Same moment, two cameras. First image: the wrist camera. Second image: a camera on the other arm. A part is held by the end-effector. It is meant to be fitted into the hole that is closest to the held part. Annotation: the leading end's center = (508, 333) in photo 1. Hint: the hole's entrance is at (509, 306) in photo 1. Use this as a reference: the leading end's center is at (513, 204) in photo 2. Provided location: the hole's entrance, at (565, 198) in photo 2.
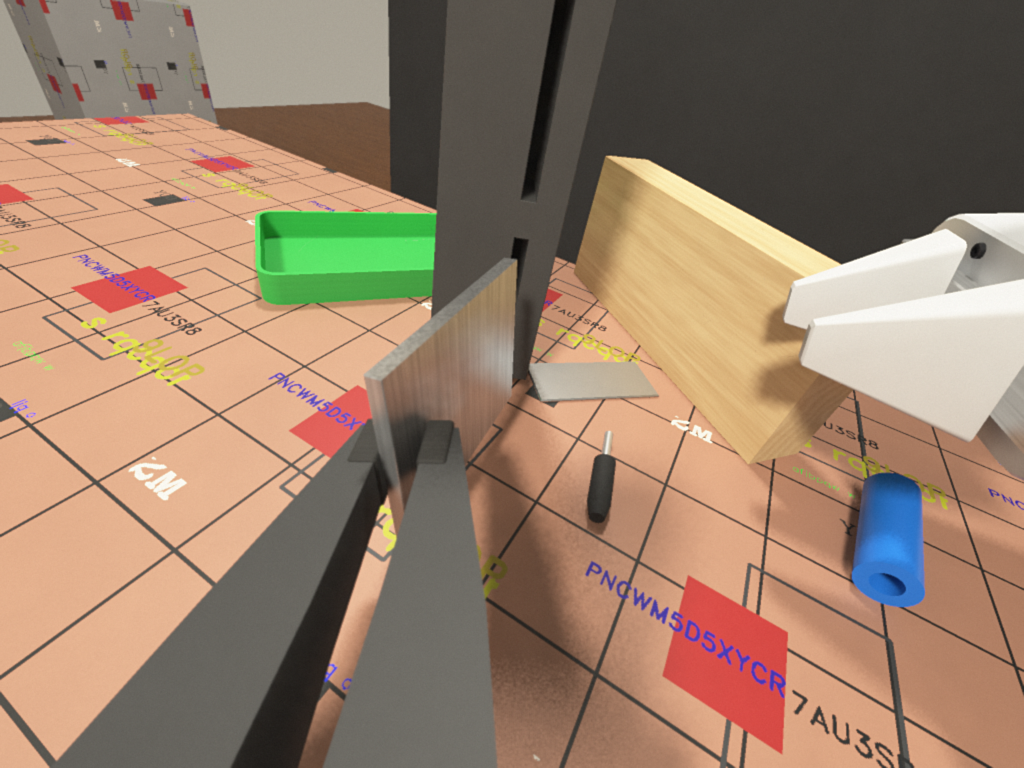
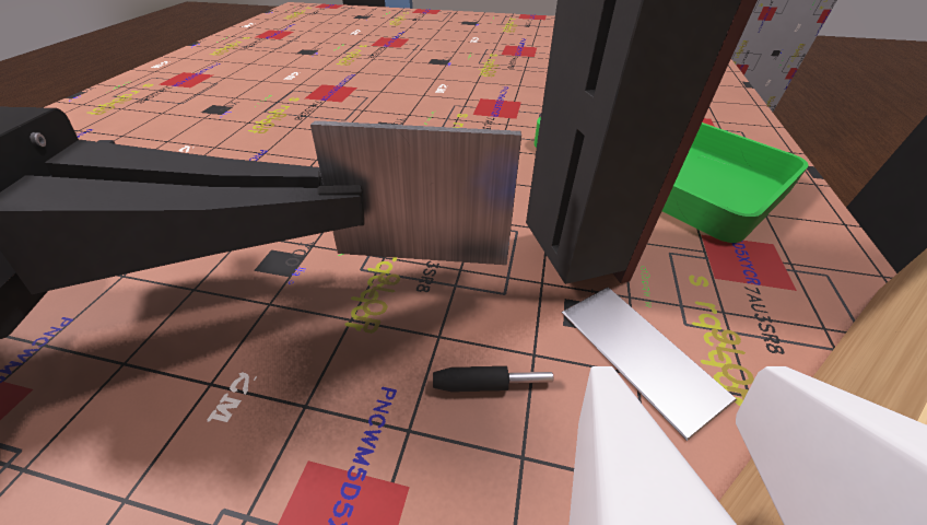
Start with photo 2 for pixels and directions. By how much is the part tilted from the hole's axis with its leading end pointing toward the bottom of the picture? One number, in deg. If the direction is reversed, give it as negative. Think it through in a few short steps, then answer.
Leading end at (513, 204)
50 mm back along its center line: (391, 197)
If it were straight, that would be at (390, 227)
The difference has a component of 30.8 px toward the top of the picture
At about 2.56 px/mm, that's 30.8 / 2.56 = 12.0 mm
Its rear end leans asin(12.0 / 50) = 14° that way, so its leading end points toward the bottom of the picture
Answer: +14
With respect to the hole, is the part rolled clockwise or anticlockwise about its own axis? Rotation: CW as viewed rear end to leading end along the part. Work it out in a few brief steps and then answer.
Across its leading end, its midline runs from (506, 262) to (521, 133)
Matched to the hole, that would run from (506, 256) to (521, 137)
So it's rolled about 8° anticlockwise
Answer: anticlockwise
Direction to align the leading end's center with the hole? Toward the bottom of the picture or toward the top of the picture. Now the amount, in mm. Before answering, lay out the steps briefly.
Leading end at (513, 204), hole at (565, 198)
Gap along the axis ≈ 23.6 mm
Pushed straight in, it lands at (566, 195)
Its miss has a component of 3.4 px toward the top of the picture
Scale that way ≈ 2.41 px/mm
Offset = 3.4 / 2.41 = 1.4 mm
Answer: down, 1.4 mm
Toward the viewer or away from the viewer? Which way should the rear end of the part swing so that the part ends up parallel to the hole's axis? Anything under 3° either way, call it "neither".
toward
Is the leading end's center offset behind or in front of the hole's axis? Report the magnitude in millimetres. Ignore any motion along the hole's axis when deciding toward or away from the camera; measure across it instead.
in front, 1.1 mm
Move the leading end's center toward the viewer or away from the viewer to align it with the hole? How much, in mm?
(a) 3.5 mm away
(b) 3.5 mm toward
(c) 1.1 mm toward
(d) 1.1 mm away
d
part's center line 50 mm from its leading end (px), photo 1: (444, 410)
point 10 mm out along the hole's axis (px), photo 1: (508, 318)
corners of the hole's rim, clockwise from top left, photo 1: (514, 237), (528, 239), (505, 362), (493, 360)
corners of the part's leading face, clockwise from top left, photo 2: (521, 130), (521, 135), (506, 265), (506, 259)
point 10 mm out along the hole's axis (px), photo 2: (543, 202)
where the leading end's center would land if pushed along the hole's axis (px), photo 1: (509, 302)
